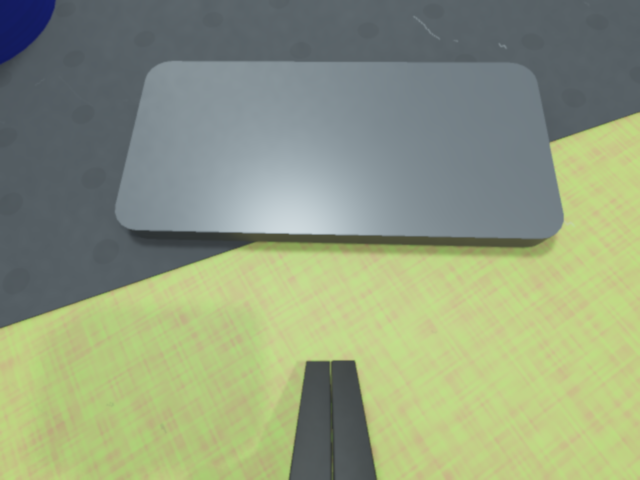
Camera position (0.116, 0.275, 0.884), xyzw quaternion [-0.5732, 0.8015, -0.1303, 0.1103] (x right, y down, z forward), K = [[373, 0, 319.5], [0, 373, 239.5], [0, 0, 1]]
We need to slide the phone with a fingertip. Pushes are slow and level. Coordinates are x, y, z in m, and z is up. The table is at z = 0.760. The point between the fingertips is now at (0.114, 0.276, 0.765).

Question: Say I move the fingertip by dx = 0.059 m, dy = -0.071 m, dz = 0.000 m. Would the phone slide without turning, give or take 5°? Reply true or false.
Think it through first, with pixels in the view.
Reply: The push goes from (330, 379) to (461, 149).
In the view, it goes mostly up.
The center of mass is at (336, 147).
The push's line passes right of the center of mass.
Pushing up, right of the center of mass, turns it counterclockwise.
Answer: false
